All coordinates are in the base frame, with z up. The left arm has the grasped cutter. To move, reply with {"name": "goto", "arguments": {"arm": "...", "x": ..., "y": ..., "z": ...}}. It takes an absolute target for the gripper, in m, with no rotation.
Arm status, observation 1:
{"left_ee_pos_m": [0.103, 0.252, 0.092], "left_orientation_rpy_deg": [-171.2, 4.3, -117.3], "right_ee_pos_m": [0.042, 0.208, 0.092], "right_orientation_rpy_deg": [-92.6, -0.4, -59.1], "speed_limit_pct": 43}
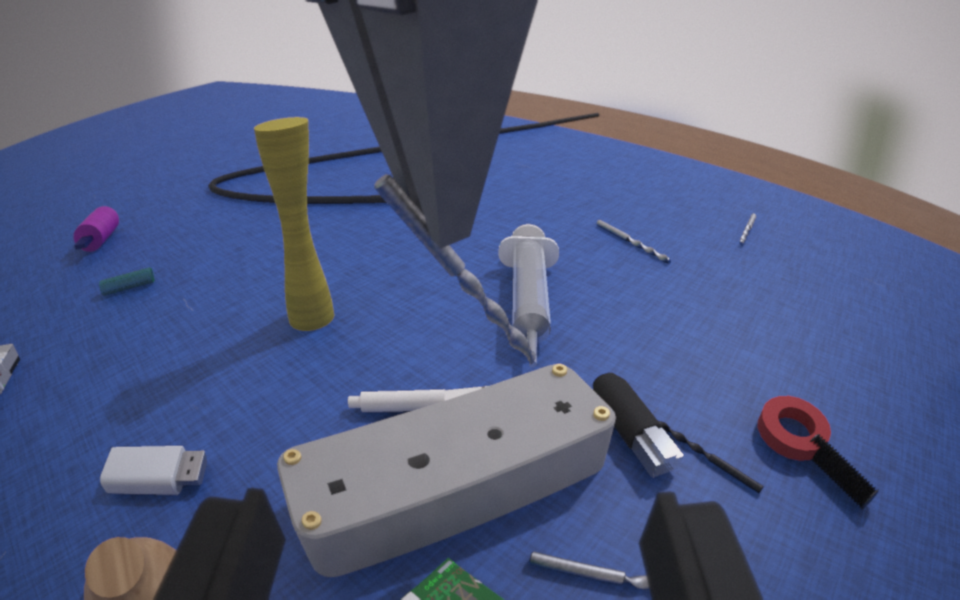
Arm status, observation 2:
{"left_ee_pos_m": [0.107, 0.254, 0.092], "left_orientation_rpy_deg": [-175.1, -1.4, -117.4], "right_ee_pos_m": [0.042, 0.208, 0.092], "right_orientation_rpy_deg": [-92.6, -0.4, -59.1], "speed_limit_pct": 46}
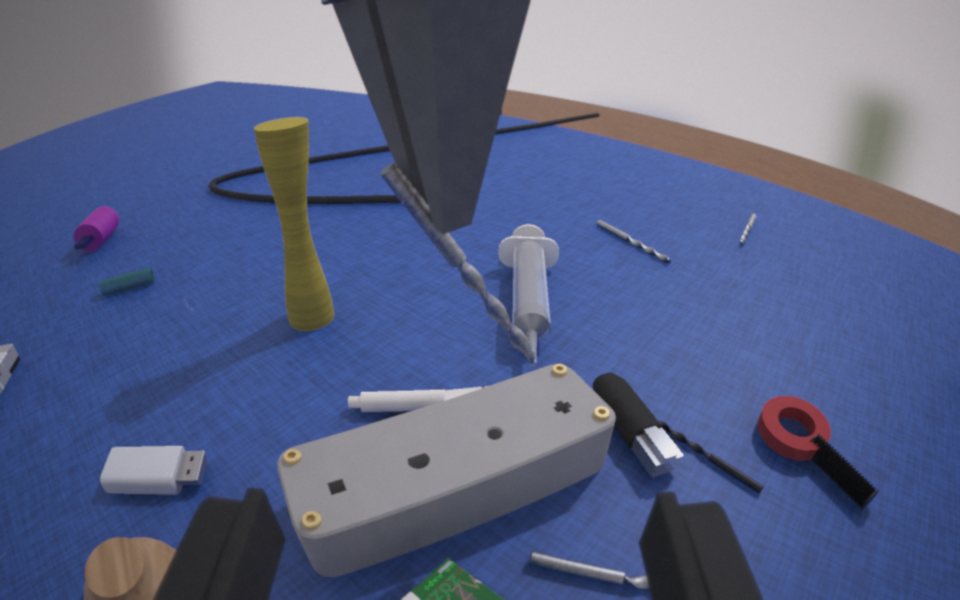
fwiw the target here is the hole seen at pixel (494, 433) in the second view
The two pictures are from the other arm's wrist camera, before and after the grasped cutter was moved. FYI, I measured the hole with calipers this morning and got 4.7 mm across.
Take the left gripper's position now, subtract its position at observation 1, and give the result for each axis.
[0.004, 0.002, 0.000]
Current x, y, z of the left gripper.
[0.107, 0.254, 0.092]
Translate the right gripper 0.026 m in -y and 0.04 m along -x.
{"name": "goto", "arguments": {"arm": "right", "x": 0.002, "y": 0.182, "z": 0.092}}
